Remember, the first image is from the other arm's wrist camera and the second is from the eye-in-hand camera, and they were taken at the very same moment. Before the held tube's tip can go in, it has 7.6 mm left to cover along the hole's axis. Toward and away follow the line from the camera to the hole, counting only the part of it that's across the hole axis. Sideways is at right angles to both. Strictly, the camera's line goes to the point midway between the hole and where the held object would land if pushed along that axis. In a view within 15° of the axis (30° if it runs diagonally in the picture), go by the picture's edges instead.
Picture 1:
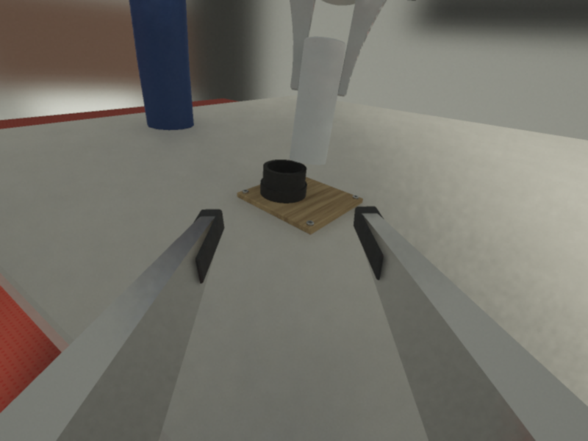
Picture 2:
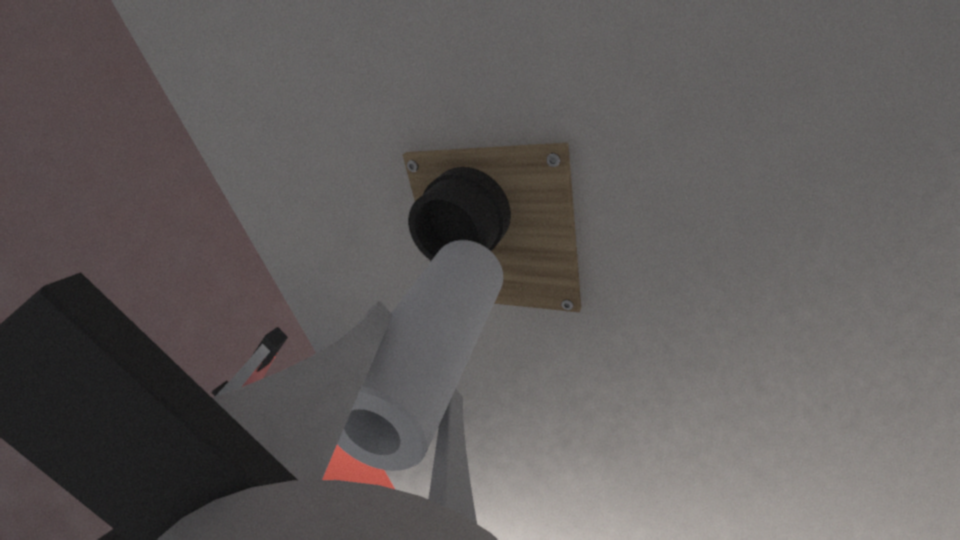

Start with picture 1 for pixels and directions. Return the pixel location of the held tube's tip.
(307, 160)
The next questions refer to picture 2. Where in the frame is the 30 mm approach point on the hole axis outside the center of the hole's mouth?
(411, 267)
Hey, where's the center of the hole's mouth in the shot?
(445, 232)
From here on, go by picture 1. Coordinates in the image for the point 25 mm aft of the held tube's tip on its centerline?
(311, 130)
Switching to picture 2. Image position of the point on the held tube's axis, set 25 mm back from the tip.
(449, 304)
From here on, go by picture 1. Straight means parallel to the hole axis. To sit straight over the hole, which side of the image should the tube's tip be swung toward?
Right
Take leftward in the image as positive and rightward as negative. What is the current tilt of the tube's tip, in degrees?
3°
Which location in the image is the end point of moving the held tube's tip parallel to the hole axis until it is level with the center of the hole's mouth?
(306, 168)
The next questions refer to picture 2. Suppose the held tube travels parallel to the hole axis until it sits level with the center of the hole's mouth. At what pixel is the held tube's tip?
(474, 264)
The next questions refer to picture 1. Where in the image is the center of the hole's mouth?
(285, 166)
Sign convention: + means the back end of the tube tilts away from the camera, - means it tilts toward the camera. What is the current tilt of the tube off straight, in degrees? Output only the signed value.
+8
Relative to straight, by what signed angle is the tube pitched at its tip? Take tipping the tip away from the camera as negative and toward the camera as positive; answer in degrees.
+8°
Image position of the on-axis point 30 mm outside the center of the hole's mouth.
(287, 132)
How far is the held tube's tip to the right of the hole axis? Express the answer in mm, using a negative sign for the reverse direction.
19.2
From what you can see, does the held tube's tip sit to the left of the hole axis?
No
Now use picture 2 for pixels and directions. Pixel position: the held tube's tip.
(467, 273)
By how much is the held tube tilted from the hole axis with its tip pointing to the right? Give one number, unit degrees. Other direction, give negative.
-3
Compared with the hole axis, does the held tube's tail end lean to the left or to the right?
Right
